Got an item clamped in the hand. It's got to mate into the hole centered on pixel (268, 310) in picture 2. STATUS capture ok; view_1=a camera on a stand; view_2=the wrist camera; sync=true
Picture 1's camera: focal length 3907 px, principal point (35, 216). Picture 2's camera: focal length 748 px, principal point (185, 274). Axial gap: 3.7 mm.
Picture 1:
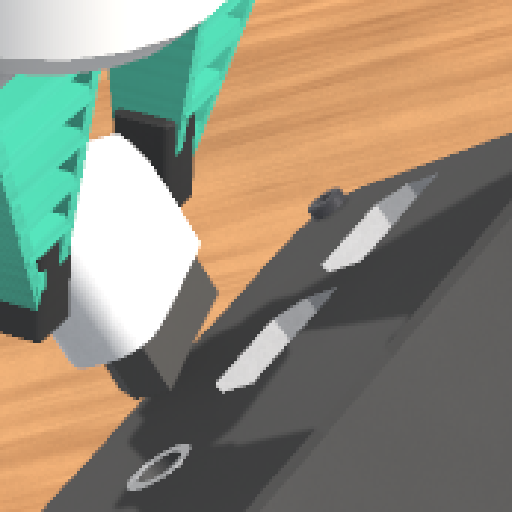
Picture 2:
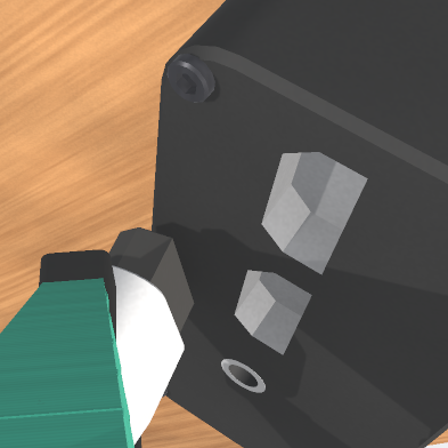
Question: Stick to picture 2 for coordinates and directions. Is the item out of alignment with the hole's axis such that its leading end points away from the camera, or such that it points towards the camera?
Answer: Towards
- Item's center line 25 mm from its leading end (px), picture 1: (81, 218)
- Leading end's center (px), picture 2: (157, 263)
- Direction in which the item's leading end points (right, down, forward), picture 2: [0.41, -0.83, 0.38]
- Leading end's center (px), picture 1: (167, 349)
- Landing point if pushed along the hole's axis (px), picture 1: (181, 369)
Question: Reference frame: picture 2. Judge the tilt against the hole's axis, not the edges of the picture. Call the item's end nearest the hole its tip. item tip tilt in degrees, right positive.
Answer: -11
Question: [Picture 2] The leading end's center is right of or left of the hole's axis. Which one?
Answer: Left
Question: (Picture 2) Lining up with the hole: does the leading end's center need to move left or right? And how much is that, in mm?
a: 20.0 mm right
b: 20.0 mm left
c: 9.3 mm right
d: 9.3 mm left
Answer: a
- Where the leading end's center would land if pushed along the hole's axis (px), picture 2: (169, 248)
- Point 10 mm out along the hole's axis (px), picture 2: (237, 355)
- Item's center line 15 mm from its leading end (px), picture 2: (119, 338)
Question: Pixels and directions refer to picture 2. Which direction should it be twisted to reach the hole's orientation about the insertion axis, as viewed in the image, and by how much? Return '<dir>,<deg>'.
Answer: clockwise,12
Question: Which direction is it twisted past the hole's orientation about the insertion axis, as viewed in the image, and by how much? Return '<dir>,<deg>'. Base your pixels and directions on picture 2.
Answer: counterclockwise,12
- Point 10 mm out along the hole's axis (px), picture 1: (231, 286)
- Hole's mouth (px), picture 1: (270, 342)
